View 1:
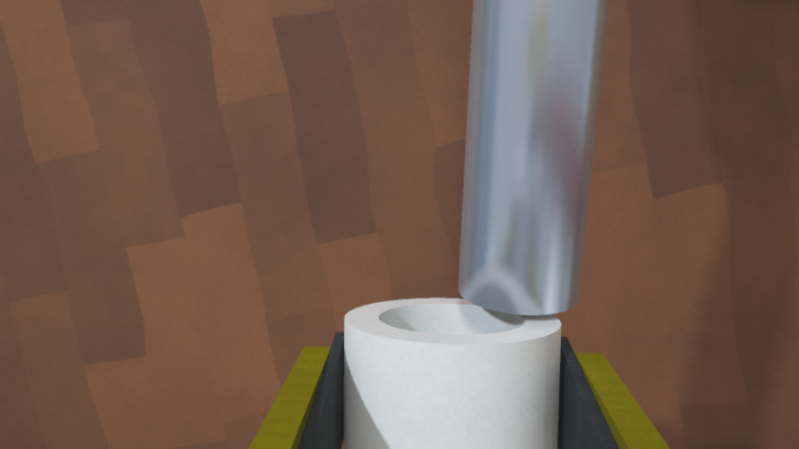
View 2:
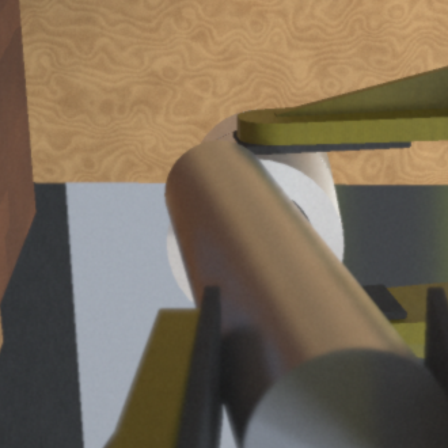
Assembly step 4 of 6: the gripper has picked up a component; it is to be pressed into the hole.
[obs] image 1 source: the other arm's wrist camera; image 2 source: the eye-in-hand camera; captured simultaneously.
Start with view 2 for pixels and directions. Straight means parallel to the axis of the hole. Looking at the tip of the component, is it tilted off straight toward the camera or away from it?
Away
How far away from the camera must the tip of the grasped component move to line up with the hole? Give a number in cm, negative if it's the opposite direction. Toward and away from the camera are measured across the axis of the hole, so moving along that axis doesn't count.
+1.1
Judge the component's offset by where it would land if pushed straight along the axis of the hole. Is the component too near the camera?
Yes
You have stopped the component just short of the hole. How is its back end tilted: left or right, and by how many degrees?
Right, 10°
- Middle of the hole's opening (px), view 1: (451, 317)
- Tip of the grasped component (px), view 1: (517, 292)
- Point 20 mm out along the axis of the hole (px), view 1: (453, 199)
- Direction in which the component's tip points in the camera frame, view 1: [-0.03, 0.97, 0.26]
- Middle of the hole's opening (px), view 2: (254, 245)
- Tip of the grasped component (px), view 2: (217, 192)
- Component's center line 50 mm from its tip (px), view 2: (258, 271)
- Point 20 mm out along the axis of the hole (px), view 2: (251, 279)
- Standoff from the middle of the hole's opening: 0.3 cm
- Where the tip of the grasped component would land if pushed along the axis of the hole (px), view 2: (218, 188)
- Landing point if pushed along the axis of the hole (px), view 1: (517, 310)
